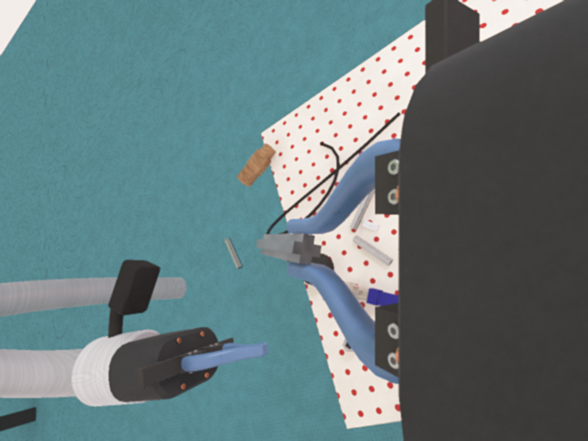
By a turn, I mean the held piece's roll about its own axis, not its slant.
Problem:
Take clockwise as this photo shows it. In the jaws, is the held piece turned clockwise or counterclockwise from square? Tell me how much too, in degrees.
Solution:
10 deg clockwise
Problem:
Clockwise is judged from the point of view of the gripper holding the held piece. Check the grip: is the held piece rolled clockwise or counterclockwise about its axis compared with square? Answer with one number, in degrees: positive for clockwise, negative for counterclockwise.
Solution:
+10
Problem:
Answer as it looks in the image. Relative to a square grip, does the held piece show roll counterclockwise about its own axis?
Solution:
No
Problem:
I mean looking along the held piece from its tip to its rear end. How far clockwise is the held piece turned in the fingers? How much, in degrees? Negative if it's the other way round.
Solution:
-10
